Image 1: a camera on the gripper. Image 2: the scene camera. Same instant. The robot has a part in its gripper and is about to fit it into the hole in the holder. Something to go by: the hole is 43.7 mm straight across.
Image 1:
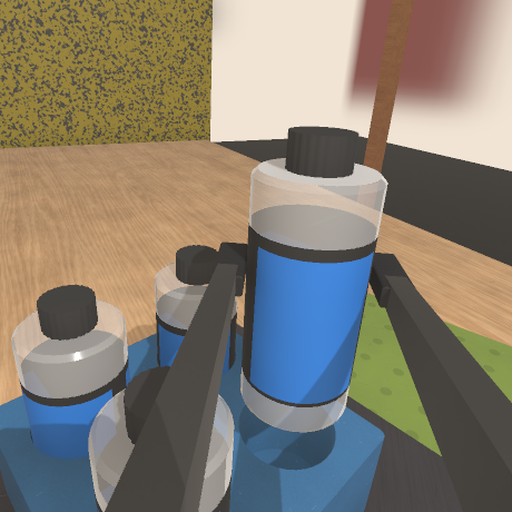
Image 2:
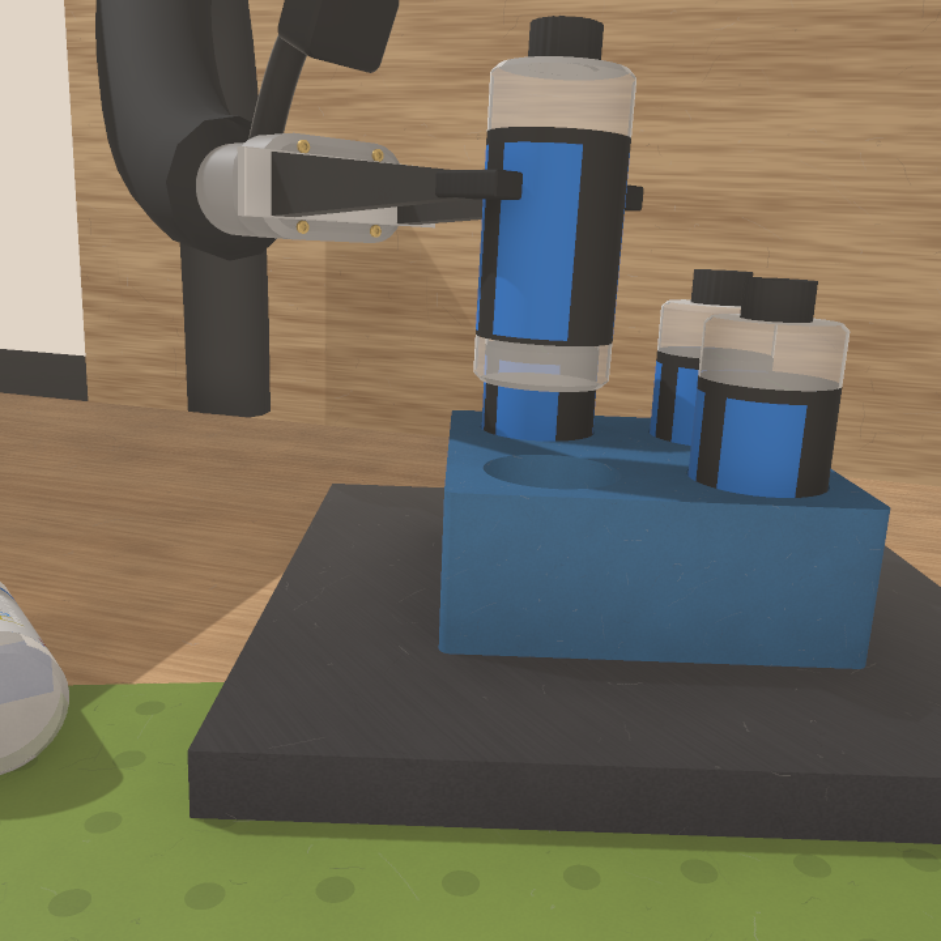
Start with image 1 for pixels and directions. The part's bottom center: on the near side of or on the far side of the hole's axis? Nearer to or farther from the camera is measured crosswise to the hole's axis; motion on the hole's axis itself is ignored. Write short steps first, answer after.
Image 1: bottom at [292, 392], hole at [286, 425]
Image 2: bottom at [540, 381], hole at [552, 470]
Let g be the gap along the axis, d the offset away from image 1's camera, and s the offset to the right in image 1
s ≈ 0.5 mm
In image 1 it looks 12.6 mm out along the axis: 0.68 g + 0.74 d = 12.6
In image 2 it looks 27.8 mm out along the axis: 0.97 g - 0.19 d - 0.15 s = 27.8
Solving: g = 27.2 mm, d = -7.9 mm
Final answer: Near side
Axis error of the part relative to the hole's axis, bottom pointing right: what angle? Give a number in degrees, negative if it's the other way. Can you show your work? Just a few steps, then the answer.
Bottom at [292, 392]
50 mm back along its center line: [304, 285]
If it were straight, that would be at [306, 286]
The difference has a component of 1.8 px left
At about 2.84 px/mm, that's 1.8 / 2.84 = 0.6 mm
Its top leans asin(0.6 / 50) = 1° that way, so its bottom points right
Final answer: 1
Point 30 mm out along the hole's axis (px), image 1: [293, 374]
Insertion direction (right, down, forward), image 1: [-0.05, 0.91, 0.41]
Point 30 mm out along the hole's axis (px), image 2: [558, 376]
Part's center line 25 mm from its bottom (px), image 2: [546, 301]
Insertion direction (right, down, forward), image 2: [-0.04, 0.97, 0.25]
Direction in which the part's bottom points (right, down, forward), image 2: [-0.06, 0.97, 0.24]
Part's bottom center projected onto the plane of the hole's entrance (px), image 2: [535, 465]
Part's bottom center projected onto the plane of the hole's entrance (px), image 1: [285, 440]
